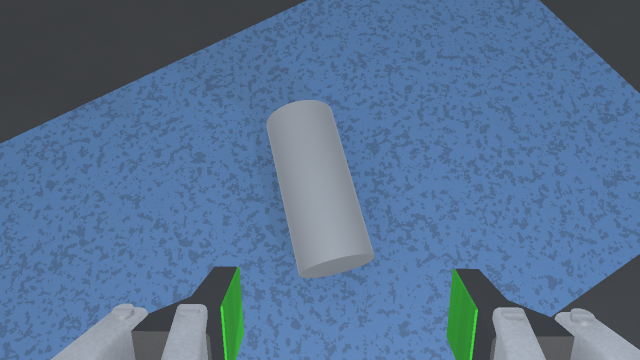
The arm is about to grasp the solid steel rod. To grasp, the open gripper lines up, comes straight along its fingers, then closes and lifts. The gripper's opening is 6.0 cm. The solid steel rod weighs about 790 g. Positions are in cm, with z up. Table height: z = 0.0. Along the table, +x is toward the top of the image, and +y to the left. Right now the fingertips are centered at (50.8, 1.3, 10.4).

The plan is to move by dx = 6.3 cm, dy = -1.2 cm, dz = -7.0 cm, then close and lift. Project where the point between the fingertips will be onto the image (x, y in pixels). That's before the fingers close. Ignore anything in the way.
(361, 188)

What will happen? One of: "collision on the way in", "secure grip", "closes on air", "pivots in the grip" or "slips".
collision on the way in

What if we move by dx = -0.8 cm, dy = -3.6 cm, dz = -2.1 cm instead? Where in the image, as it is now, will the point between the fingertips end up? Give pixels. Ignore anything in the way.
(455, 336)

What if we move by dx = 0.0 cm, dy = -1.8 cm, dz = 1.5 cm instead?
(416, 295)
